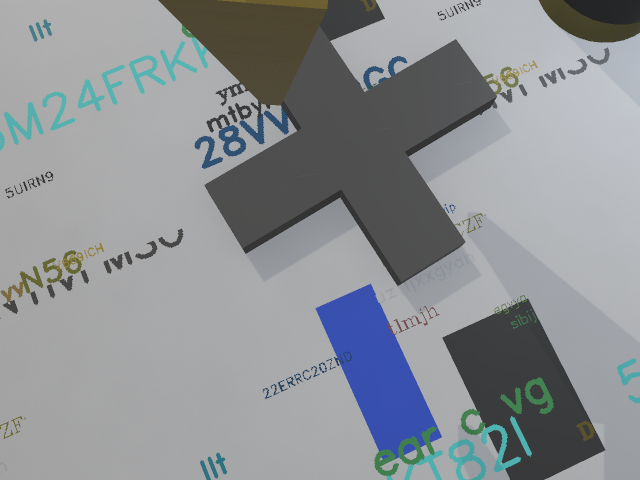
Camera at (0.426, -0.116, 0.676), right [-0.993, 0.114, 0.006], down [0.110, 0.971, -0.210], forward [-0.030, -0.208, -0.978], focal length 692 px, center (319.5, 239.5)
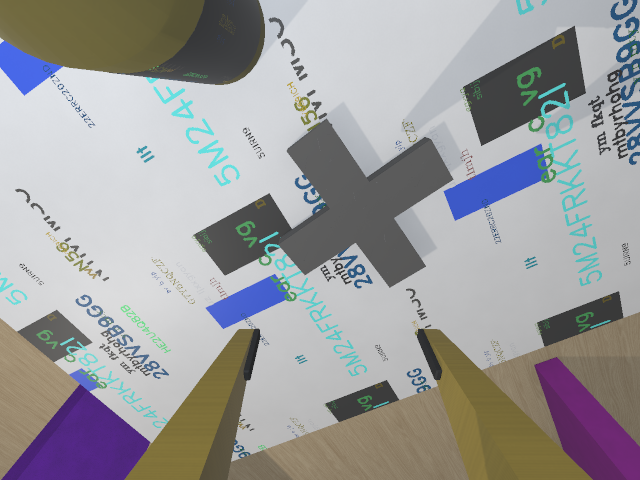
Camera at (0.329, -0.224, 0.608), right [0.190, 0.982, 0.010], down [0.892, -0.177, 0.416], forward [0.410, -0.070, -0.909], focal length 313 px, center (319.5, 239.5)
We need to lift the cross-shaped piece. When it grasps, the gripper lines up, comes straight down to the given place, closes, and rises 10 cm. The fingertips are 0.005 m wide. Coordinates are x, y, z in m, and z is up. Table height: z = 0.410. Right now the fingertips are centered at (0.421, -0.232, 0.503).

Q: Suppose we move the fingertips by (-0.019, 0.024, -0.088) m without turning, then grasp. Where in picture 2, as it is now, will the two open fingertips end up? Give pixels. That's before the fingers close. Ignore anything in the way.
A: (309, 211) and (412, 211)

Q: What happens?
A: It's held firmly, and lifts cleanly.
